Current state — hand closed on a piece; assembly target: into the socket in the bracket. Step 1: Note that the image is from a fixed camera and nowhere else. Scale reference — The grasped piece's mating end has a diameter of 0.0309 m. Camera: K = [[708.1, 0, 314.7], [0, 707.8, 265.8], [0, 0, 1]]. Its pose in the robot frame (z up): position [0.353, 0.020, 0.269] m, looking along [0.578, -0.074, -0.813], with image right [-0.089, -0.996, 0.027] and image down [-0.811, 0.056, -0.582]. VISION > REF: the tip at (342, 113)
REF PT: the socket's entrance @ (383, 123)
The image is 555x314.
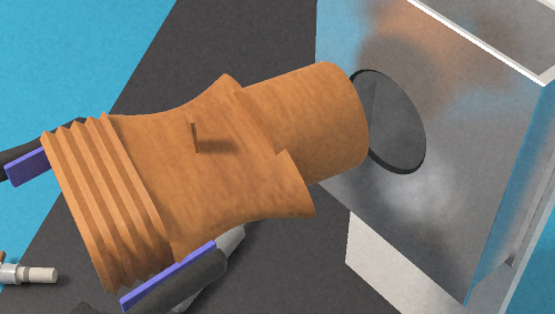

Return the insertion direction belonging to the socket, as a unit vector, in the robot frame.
[0.60, -0.80, 0.00]
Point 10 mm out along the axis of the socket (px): (358, 139)
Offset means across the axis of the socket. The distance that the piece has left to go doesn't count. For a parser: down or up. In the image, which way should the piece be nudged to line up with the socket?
down
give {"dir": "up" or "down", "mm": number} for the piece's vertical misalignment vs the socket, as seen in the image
{"dir": "up", "mm": 8.5}
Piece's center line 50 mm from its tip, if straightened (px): (198, 201)
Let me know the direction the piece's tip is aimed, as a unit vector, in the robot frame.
[0.39, -0.92, 0.02]
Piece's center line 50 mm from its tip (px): (176, 174)
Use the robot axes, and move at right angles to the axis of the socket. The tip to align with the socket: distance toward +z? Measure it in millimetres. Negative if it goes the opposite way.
-5.8
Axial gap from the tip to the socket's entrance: 11.0 mm
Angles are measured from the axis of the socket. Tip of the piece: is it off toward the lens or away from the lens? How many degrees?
Toward the lens, 8.9°
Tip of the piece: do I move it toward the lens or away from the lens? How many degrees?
Away from the lens, 8.9°
